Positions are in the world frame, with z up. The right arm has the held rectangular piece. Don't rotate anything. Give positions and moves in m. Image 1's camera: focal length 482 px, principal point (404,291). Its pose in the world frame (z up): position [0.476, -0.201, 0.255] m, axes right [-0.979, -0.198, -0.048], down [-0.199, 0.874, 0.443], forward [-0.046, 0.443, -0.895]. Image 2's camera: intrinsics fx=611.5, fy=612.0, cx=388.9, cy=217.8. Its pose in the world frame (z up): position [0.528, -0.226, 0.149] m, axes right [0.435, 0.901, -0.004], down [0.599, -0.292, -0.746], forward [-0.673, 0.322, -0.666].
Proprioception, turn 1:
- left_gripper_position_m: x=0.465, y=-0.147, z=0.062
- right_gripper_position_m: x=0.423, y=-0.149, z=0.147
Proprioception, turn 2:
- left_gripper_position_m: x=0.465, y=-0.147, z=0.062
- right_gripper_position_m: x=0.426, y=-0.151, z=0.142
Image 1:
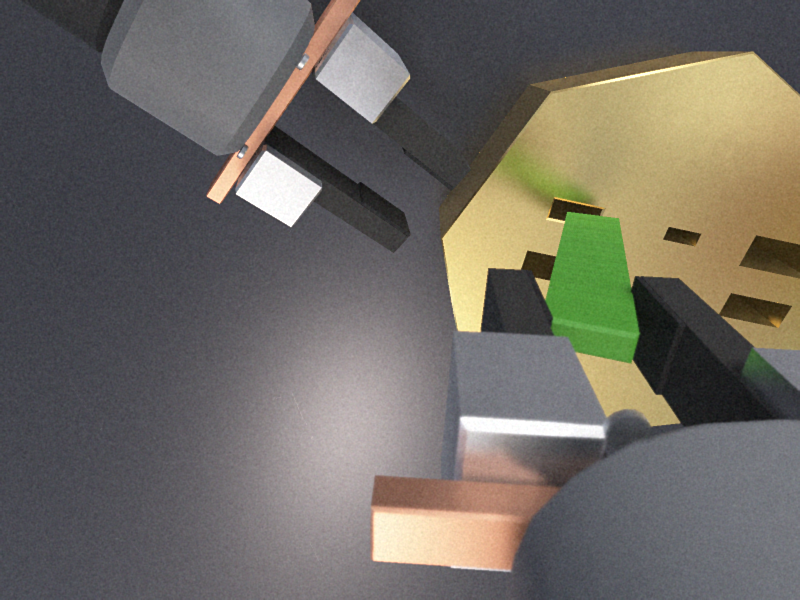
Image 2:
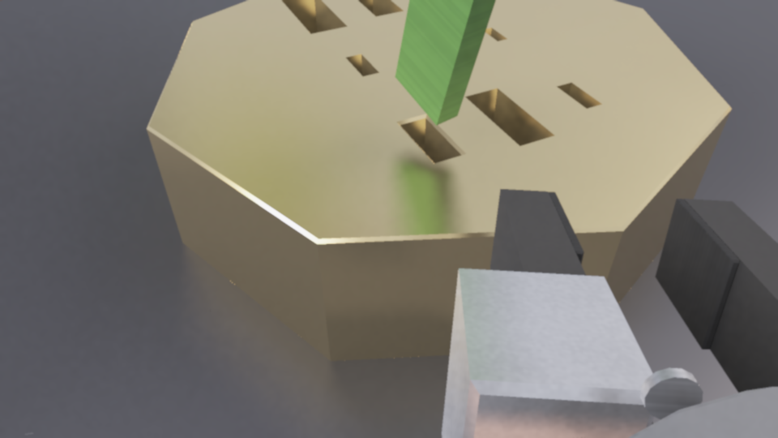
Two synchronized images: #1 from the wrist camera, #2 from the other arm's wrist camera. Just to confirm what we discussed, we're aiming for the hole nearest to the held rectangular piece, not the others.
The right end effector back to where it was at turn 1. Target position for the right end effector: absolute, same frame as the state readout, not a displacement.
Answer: x=0.423, y=-0.149, z=0.147

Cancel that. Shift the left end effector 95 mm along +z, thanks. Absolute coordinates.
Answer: x=0.465, y=-0.147, z=0.157

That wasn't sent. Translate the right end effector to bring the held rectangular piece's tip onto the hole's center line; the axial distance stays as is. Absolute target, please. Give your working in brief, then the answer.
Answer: Now at x=0.426, y=-0.151, z=0.142
Move by x=0.003, y=0.000, z=0.000
x: 0.426 + 0.003 = 0.429
y: -0.151 + 0.000 = -0.151
z: 0.142 + 0.000 = 0.142
Answer: x=0.429, y=-0.151, z=0.142
